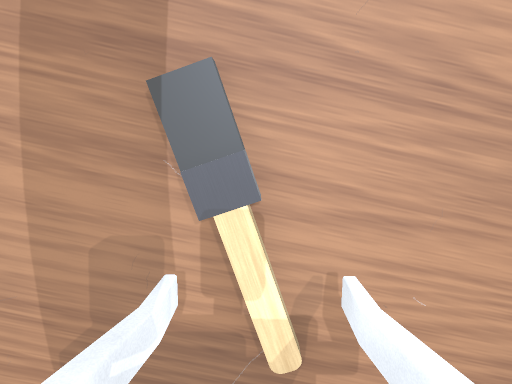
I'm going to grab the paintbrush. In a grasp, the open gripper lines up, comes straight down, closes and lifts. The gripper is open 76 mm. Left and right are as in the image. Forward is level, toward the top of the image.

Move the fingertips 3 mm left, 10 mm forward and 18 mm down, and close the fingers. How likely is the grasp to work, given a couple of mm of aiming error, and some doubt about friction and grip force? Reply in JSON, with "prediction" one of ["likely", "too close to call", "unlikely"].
{"prediction": "too close to call"}

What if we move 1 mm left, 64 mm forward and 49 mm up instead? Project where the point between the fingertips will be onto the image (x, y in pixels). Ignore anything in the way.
(255, 165)

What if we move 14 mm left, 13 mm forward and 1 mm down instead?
(229, 264)

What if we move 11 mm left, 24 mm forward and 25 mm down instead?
(238, 226)

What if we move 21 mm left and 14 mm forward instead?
(212, 262)

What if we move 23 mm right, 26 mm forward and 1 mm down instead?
(311, 236)

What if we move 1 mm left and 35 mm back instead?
(256, 359)
